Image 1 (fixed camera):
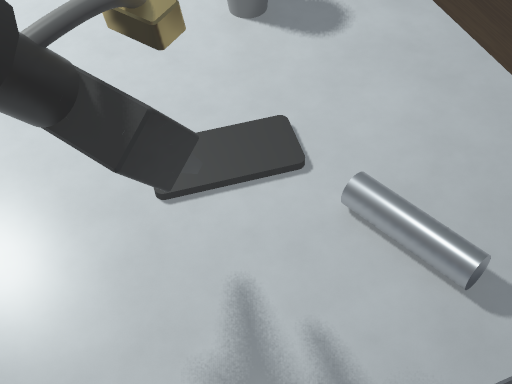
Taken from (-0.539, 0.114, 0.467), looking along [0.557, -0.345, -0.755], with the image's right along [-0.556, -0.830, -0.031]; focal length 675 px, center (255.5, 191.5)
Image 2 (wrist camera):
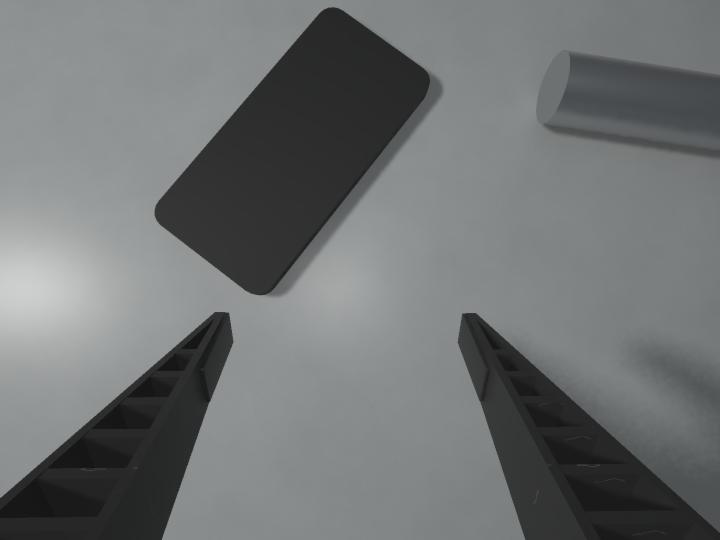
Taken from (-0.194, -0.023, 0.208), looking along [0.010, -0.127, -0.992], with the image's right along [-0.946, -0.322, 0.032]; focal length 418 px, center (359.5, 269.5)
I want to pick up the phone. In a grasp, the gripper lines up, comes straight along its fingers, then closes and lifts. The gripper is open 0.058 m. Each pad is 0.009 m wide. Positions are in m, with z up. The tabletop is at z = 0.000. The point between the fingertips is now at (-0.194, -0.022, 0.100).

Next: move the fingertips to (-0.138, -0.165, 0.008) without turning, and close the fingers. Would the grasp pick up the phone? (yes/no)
no

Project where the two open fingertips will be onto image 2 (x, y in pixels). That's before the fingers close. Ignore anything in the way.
(278, 25) and (390, 27)

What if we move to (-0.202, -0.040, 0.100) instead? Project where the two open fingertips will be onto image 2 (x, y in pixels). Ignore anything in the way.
(285, 269) and (508, 271)

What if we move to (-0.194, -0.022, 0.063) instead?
(261, 326) and (430, 326)

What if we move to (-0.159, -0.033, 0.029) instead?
(207, 273) and (344, 274)

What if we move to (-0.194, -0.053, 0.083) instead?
(284, 227) and (474, 229)
